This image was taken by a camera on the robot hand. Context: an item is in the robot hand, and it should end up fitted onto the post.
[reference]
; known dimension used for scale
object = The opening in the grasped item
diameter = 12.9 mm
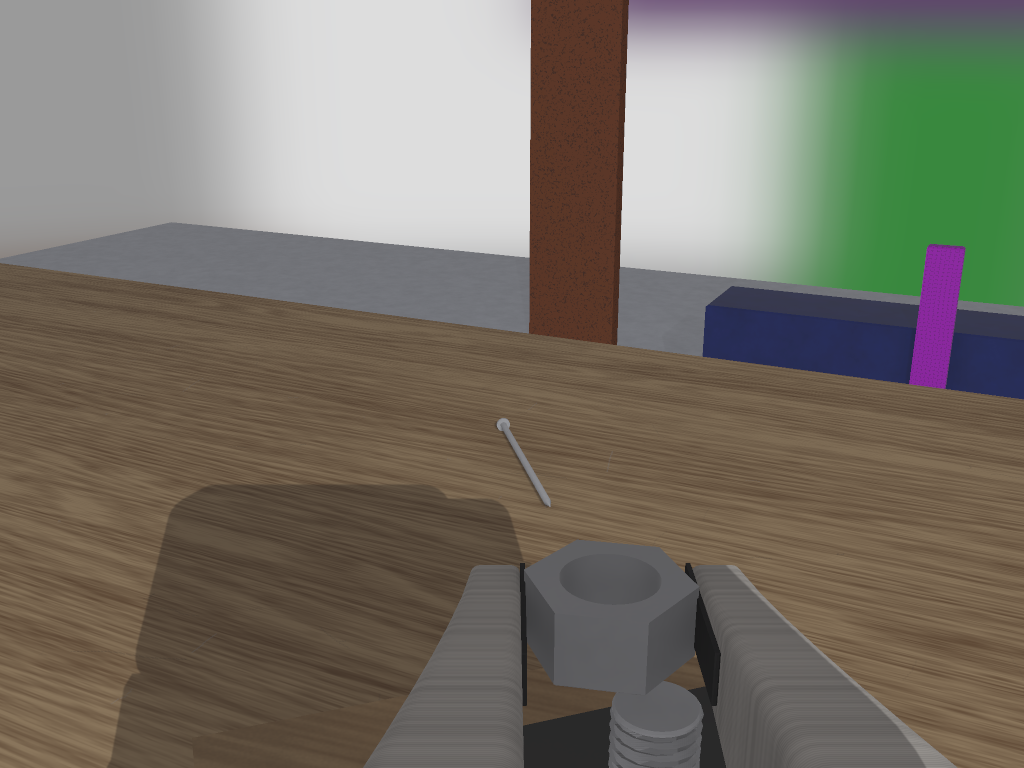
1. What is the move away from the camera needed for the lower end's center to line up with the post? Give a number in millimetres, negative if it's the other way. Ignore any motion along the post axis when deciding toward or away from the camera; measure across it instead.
-2
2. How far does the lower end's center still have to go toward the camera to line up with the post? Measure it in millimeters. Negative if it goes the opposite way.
+2
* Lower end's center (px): [607, 647]
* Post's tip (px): [656, 704]
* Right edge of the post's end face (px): [702, 708]
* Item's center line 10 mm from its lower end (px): [610, 579]
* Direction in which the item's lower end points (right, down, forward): [0.00, 0.95, 0.32]
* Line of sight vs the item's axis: 57.1 degrees
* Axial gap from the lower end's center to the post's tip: 6 mm
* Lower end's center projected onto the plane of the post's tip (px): [606, 690]
